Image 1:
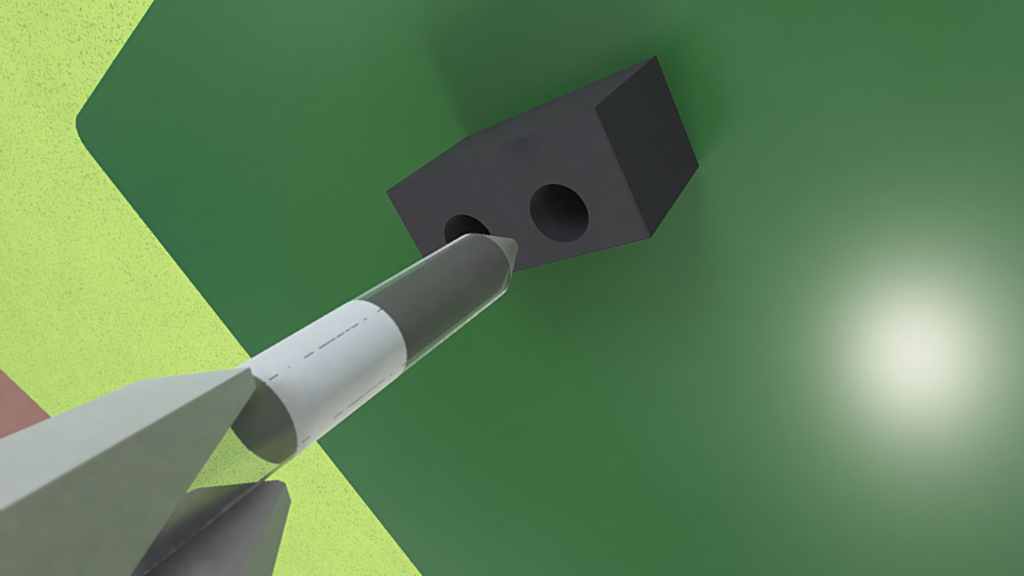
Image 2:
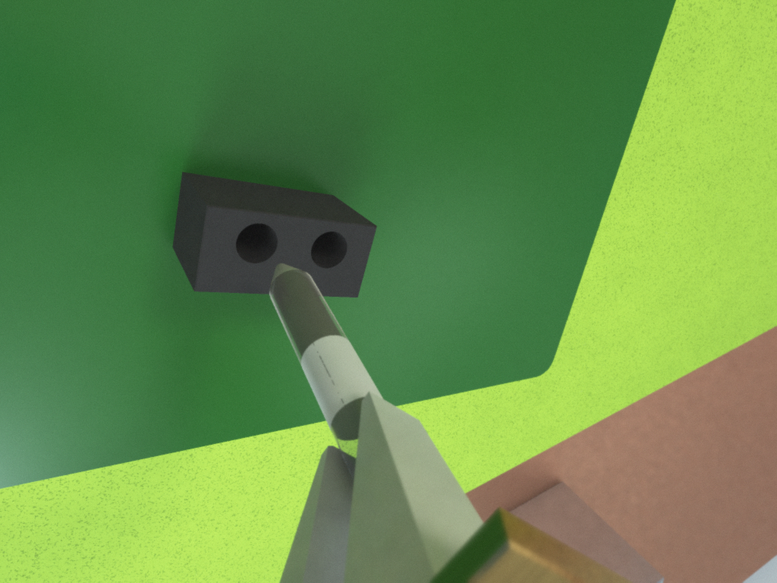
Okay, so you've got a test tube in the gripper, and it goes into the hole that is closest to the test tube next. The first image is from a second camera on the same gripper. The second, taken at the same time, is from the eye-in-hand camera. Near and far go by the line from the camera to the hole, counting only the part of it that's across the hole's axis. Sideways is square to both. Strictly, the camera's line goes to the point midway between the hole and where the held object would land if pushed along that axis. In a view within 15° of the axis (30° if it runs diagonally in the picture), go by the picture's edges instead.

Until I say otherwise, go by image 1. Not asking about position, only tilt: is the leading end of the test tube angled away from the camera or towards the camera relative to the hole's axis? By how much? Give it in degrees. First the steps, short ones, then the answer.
If it were straight, the test tube would be seen about 41° from end-on
It's seen about 36° from end-on
Its tail end leans 41 - 36 = 5° towards the camera, so its leading end points away from the camera
So: 5 degrees away
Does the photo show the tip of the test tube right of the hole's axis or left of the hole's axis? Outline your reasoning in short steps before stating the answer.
Leading end at (510, 246), hole at (558, 213)
Gap along the axis ≈ 22.4 mm
Pushed straight in, it lands at (545, 211)
Its miss has a component of 11.4 px left
Scale that way ≈ 3.4 px/mm
Offset = 11.4 / 3.4 = 3.4 mm
So: Left
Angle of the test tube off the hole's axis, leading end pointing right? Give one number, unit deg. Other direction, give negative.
6
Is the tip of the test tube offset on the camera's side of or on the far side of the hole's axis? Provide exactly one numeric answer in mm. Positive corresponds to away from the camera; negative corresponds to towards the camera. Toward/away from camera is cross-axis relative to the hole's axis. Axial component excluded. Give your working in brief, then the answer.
Image 1: leading end at (510, 246), hole at (558, 213)
Image 2: leading end at (281, 268), hole at (257, 243)
Let g be the gap along the axis, d the offset away from image 1's camera, and s the offset to the right in image 1
s ≈ -3.3 mm
In image 1 it looks 15.2 mm out along the axis: 0.59 g + 0.81 d + 0.01 s = 15.2
In image 2 it looks 1.1 mm across the axis (right is positive): 0.92 d + 0.39 s = 1.1
Solving: g = 22.3 mm, d = 2.6 mm
So: 2.6
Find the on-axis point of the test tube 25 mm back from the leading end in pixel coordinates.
(460, 280)
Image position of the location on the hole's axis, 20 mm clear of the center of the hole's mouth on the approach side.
(528, 245)
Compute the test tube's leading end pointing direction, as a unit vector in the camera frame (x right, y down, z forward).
[0.49, -0.38, 0.79]
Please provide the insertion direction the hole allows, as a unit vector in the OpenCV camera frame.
[0.46, -0.51, 0.73]
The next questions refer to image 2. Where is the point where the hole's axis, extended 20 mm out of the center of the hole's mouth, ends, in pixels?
(271, 260)
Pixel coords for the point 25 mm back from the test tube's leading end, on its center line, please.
(298, 301)
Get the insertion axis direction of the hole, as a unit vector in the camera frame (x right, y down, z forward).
[-0.48, -0.44, 0.76]
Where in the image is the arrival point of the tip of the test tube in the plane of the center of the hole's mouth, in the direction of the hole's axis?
(264, 248)
